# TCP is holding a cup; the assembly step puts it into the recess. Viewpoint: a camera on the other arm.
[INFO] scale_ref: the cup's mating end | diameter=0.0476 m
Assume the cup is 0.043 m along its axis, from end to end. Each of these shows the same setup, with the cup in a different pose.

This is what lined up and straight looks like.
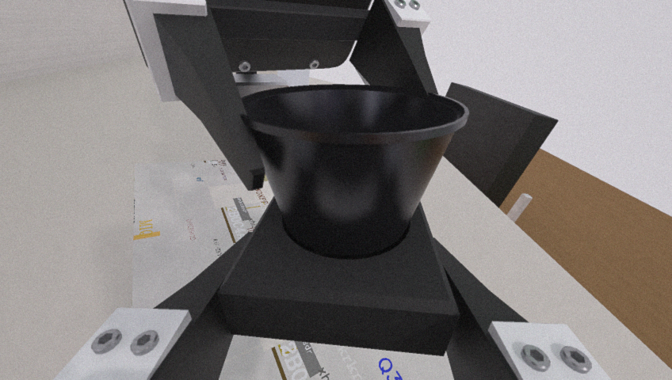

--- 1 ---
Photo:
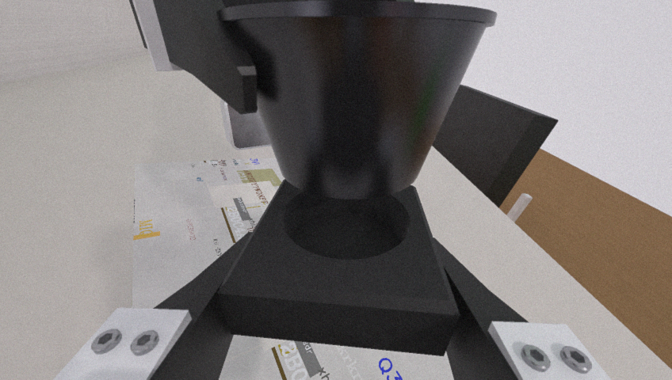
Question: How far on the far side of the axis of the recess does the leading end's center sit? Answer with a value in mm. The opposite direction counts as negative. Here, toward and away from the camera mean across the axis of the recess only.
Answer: -0.7
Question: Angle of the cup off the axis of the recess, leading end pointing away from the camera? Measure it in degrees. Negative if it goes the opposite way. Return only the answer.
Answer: -0.1
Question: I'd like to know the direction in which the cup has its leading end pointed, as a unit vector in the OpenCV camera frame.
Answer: [-0.01, 0.87, 0.49]

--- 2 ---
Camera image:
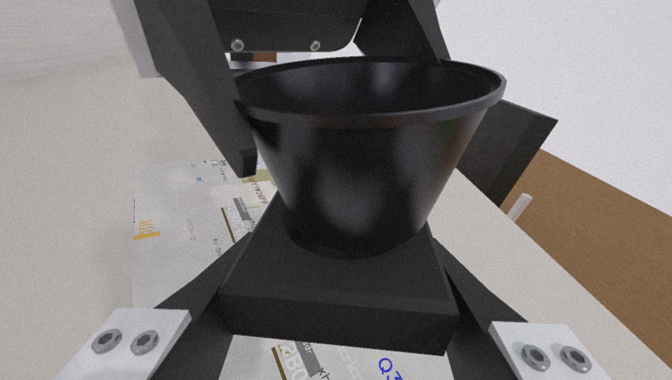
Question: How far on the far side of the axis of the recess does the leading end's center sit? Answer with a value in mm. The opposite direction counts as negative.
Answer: -5.6
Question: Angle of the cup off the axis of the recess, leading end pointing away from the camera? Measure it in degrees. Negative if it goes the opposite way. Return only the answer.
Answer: 4.6
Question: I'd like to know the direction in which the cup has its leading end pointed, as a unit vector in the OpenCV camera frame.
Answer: [0.04, 0.83, 0.56]

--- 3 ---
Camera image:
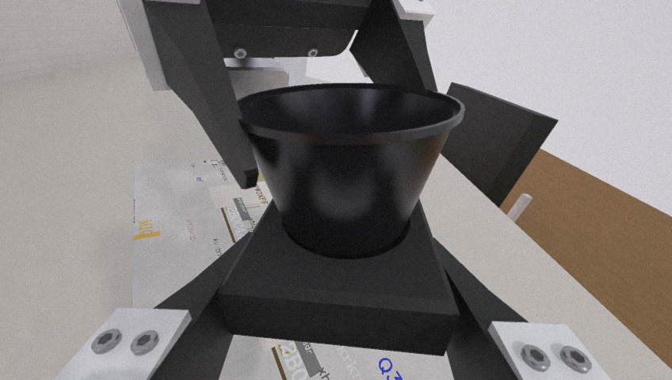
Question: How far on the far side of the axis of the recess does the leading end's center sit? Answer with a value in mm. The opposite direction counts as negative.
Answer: 0.2
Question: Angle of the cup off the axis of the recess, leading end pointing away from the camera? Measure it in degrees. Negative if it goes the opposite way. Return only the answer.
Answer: 0.7
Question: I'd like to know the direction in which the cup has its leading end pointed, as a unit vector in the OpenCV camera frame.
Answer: [0.01, 0.86, 0.50]

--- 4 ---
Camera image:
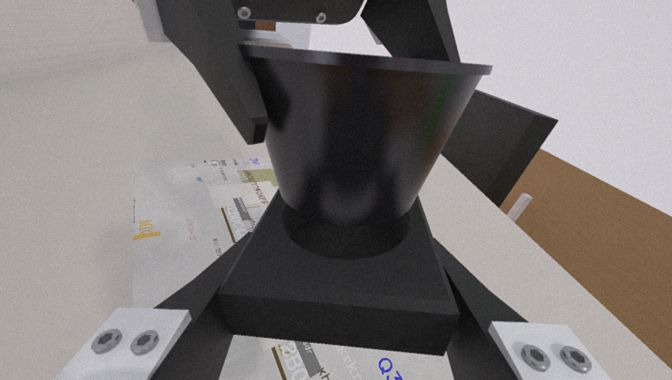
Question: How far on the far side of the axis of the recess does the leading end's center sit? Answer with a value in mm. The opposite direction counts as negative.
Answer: -2.4
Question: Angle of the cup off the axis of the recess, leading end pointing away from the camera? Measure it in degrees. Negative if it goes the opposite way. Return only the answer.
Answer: -2.2
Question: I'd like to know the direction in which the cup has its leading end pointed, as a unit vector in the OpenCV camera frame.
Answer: [-0.07, 0.88, 0.46]

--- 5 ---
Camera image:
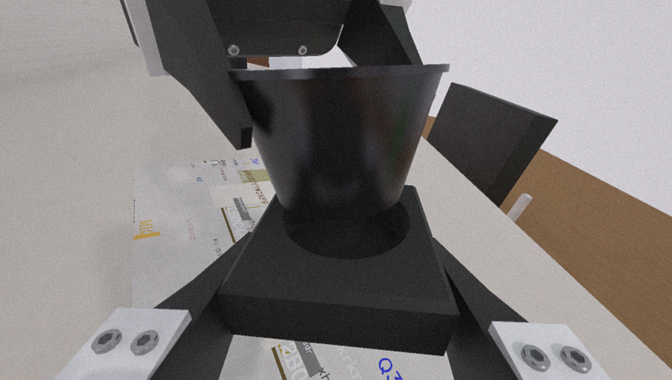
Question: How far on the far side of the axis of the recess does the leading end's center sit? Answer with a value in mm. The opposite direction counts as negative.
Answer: 3.8
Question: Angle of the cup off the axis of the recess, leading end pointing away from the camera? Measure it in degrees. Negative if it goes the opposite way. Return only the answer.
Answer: -4.8
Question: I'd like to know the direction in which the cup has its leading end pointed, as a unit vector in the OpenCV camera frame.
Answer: [0.03, 0.91, 0.42]

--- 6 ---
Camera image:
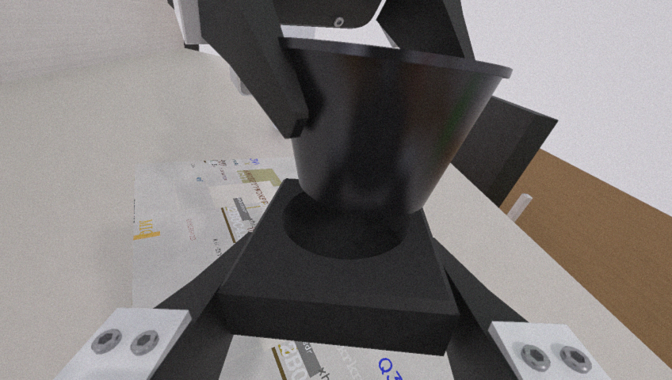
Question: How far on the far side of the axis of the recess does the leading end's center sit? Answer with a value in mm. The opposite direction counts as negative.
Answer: 1.8
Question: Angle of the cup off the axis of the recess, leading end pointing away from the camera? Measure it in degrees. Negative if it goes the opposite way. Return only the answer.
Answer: -4.3
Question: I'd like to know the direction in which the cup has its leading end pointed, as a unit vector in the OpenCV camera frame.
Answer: [-0.12, 0.89, 0.43]

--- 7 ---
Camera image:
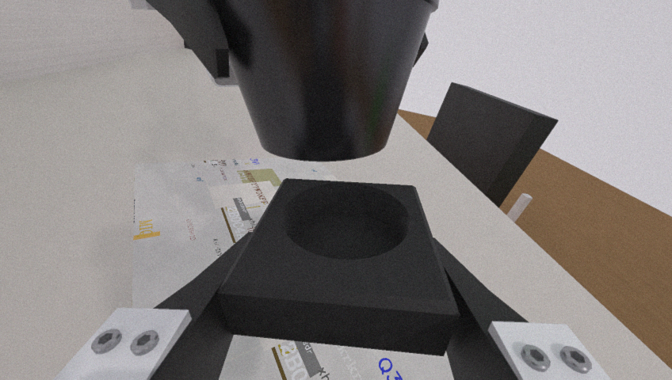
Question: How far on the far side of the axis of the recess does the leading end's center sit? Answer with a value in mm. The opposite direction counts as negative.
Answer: 11.8
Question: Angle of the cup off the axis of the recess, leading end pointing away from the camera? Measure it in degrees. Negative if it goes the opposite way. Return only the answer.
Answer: -2.3
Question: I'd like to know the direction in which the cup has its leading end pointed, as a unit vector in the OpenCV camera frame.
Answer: [-0.01, 0.89, 0.46]
